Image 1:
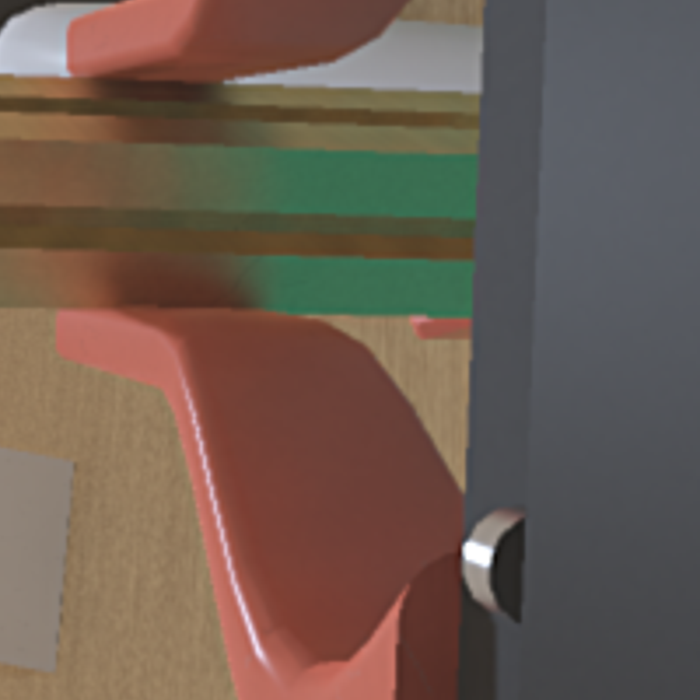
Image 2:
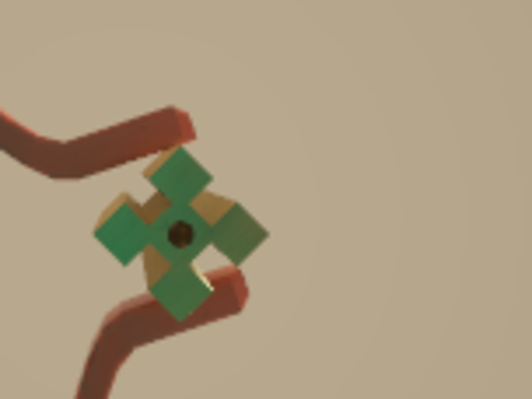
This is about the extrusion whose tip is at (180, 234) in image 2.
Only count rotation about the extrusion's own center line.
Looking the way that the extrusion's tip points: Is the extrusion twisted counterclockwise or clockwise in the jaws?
Clockwise
